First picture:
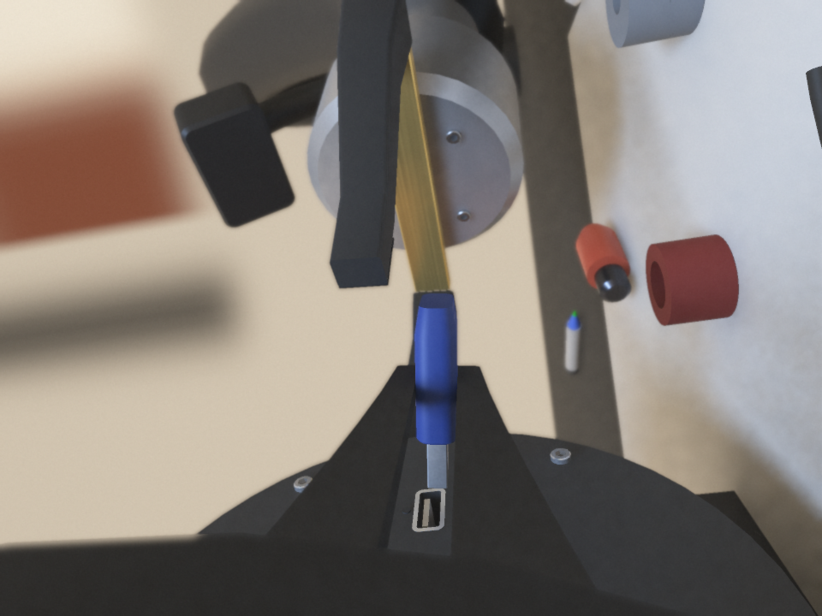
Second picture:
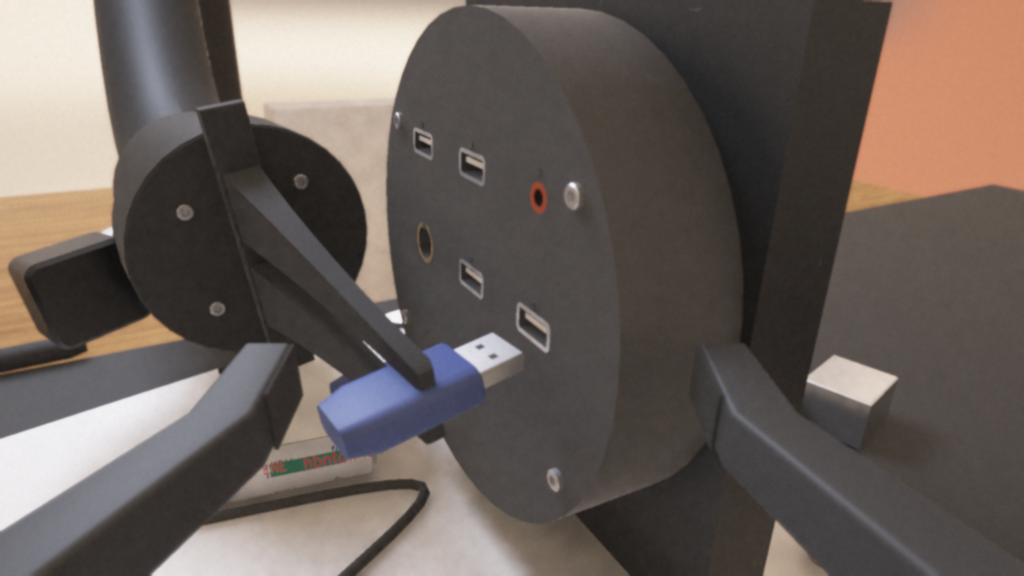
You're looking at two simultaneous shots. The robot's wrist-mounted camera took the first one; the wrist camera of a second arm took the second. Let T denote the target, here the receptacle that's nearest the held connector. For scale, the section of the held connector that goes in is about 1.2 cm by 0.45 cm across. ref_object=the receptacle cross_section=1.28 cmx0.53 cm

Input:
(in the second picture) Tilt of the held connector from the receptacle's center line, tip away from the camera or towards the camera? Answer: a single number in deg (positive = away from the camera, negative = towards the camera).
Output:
1
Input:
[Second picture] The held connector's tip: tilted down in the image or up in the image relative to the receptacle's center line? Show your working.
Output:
Tip at (508, 350)
30 mm back along its center line: (387, 406)
If it were straight, that would be at (379, 380)
The difference has a component of 27.5 px down in the image
At about 4.95 px/mm, that's 27.5 / 4.95 = 5.6 mm
Its tail end leans asin(5.6 / 30) = 11° that way, so its tip points up in the image
Answer: up
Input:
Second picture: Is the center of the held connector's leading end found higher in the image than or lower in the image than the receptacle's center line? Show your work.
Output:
Tip at (508, 350), receptacle at (532, 326)
Gap along the axis ≈ 7.4 mm
Pushed straight in, it lands at (537, 343)
Its miss has a component of 17.6 px down in the image
Scale that way ≈ 4.37 px/mm
Offset = 17.6 / 4.37 = 4.0 mm
Answer: lower
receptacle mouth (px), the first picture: (429, 509)
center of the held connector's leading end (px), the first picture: (438, 475)
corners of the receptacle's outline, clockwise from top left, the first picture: (419, 492), (441, 490), (439, 526), (416, 528)
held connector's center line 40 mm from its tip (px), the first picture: (436, 309)
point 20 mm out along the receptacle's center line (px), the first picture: (414, 436)
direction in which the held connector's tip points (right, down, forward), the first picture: [0.02, 0.97, 0.23]
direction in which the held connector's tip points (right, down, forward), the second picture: [0.81, -0.33, 0.48]
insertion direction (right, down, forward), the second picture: [0.88, -0.16, 0.45]
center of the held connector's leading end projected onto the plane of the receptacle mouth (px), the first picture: (443, 501)
